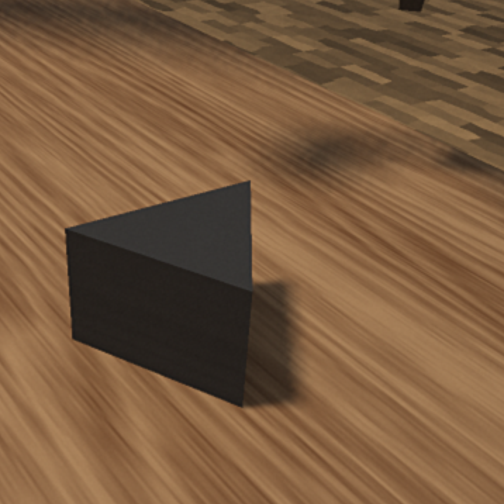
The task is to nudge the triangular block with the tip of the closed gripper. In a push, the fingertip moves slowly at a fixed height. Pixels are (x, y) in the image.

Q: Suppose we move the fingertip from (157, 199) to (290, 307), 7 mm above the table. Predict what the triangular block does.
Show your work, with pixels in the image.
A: In the image, it goes mostly right.
The center of mass is at (187, 287). Projected to the push's height, it's at (186, 319).
The push's line passes above the center of mass.
Pushing right, above the center of mass, turns it clockwise.
Answer: It slides, and turns clockwise by about 55° (seen from above).
